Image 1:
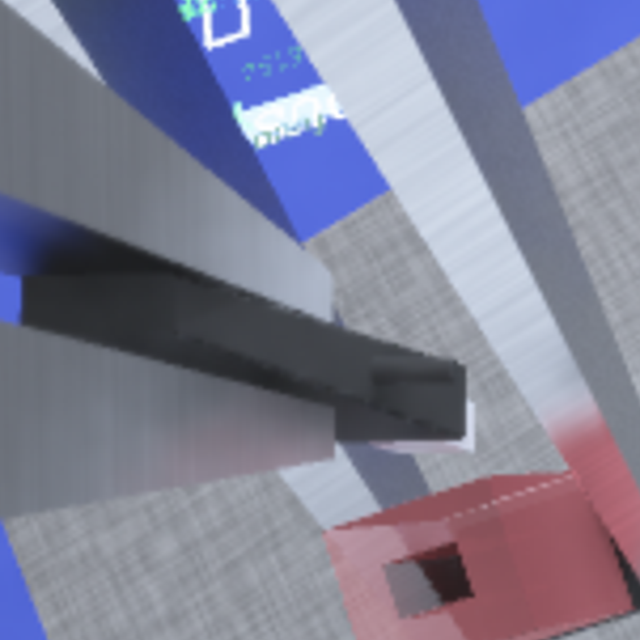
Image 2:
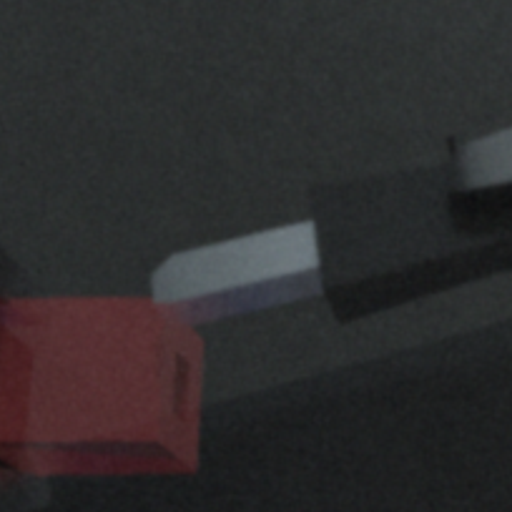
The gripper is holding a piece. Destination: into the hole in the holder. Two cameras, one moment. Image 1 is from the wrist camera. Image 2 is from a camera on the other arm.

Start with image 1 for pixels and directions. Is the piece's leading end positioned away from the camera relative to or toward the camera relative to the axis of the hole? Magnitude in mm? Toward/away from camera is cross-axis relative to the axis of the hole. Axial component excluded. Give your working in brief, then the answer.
Image 1: tip at (446, 431), hole at (428, 580)
Image 2: tip at (157, 296), hole at (181, 387)
Let g be the gap along the axis, d the offset away from image 1's camera, and s the offset downward in image 1
s ≈ -10.2 mm
In image 1 it looks -2.7 mm out along the axis: 0.5 g + 0.87 d + 0.05 s = -2.7
In image 2 it looks -1.6 mm out along the axis: 0.96 g - 0.15 d + 0.25 s = -1.6
Solving: g = 0.5 mm, d = -2.8 mm
=> toward, 2.8 mm
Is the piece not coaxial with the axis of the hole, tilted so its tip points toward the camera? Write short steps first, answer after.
Tip at (446, 431)
30 mm back along its center line: (265, 365)
If it were straight, that would be at (165, 437)
The difference has a component of 98.7 px toward the camera
At about 16.68 px/mm, that's 98.7 / 16.68 = 5.9 mm
Its back end leans asin(5.9 / 30) = 11° that way, so its tip points away from the camera
=> no
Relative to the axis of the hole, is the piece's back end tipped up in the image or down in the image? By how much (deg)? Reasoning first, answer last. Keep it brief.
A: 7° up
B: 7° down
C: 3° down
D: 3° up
Tip at (446, 431)
30 mm back along its center line: (265, 365)
If it were straight, that would be at (165, 437)
The difference has a component of 63.6 px up in the image
At about 18.03 px/mm, that's 63.6 / 18.03 = 3.5 mm
Its back end leans asin(3.5 / 30) = 7° that way, so its tip points down in the image
=> A
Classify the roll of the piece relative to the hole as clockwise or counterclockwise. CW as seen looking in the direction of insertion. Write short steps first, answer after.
Across its tip, its midline runs from (446, 446) to (446, 417)
Matched to the hole, that would run from (450, 445) to (442, 418)
So it's rolled about 16° clockwise
=> clockwise
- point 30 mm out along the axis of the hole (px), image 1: (145, 621)
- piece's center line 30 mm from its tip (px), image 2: (502, 211)
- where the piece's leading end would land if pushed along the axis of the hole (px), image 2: (151, 296)
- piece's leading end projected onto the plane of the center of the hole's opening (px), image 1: (450, 431)
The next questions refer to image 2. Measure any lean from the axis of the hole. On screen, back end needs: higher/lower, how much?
Lower, 13°
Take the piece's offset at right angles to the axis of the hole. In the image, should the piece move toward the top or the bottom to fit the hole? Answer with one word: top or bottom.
bottom
